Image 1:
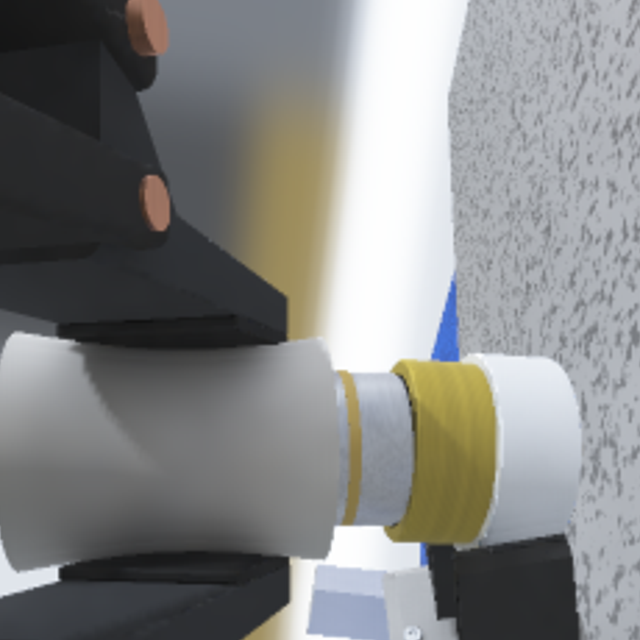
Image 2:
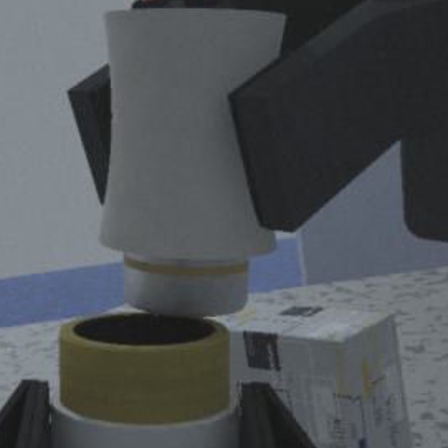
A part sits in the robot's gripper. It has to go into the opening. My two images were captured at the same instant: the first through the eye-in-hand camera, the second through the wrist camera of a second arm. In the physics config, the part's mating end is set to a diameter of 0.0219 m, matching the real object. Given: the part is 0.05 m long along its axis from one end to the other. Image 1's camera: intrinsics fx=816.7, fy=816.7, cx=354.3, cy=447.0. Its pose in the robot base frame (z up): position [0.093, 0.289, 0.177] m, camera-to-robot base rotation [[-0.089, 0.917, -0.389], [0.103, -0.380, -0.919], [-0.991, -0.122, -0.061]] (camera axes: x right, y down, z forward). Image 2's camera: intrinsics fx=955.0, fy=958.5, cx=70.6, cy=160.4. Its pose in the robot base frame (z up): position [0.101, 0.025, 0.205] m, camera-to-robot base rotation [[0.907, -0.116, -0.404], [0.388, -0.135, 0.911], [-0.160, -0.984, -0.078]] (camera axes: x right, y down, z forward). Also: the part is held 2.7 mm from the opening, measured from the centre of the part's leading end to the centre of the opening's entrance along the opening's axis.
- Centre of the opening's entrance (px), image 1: (393,450)
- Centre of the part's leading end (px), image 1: (394,448)
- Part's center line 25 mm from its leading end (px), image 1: (216,450)
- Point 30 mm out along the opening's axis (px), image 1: (199,442)
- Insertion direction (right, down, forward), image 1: [0.98, 0.04, 0.19]
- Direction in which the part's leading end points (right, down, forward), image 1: [0.98, -0.01, 0.19]
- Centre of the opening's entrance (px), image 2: (143,328)
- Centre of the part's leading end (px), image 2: (184,302)
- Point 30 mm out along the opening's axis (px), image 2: (141,149)
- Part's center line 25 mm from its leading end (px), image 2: (189,161)
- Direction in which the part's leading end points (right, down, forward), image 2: [-0.02, 1.00, 0.08]
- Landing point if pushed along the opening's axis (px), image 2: (184,317)
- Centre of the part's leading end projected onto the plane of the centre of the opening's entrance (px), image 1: (412,449)
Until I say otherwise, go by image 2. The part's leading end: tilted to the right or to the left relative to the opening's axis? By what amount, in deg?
Left, 2°
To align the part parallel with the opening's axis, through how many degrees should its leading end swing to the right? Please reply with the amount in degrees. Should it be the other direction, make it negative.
2
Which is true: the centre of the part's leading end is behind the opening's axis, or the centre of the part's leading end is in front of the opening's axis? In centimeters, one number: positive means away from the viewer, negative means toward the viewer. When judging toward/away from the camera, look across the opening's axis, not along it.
0.9
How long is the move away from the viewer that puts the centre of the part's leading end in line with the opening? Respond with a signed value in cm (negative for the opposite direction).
-0.9
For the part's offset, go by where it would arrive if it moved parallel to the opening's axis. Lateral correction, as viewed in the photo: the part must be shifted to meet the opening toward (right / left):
Left
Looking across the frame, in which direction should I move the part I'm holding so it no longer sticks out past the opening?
To the left.
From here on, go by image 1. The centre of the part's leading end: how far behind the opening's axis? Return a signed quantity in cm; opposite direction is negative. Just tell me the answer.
-1.1
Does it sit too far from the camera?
No.
